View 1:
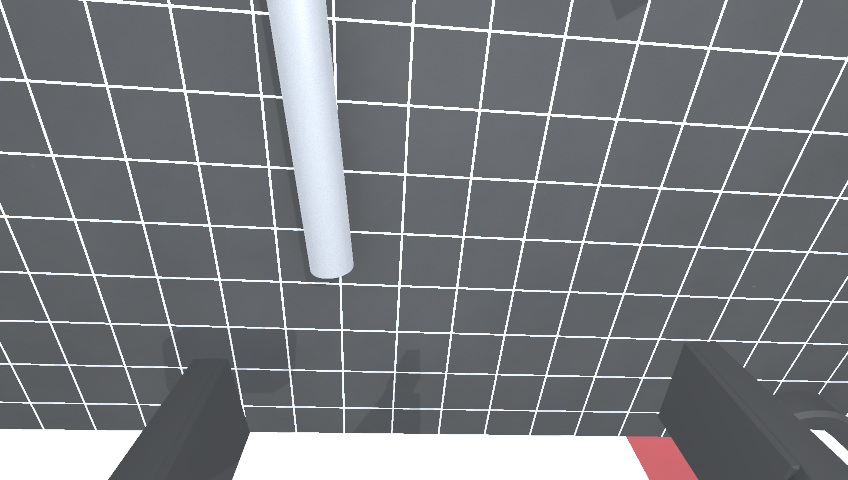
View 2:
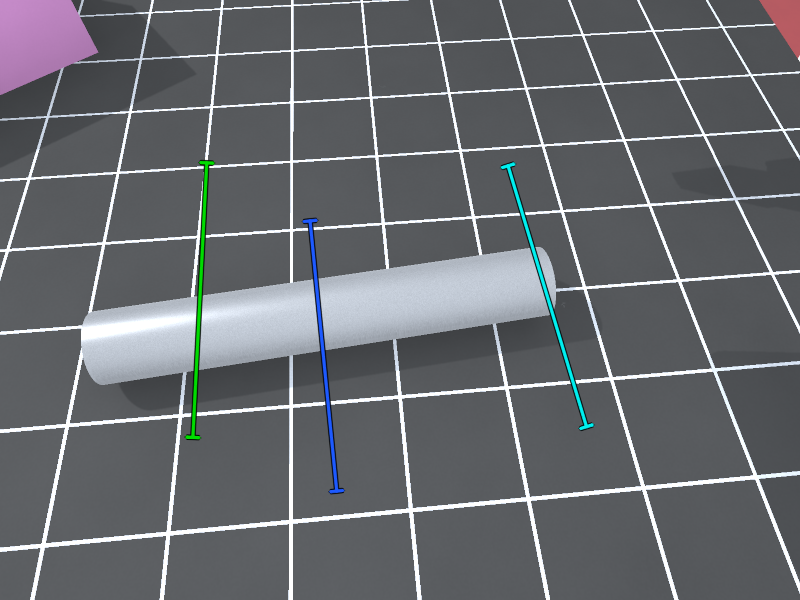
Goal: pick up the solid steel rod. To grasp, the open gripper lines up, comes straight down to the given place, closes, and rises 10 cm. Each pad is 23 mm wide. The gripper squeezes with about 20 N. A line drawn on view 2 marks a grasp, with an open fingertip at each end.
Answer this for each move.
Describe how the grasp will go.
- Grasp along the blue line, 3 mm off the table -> It's held firmly, and lifts cleanly.
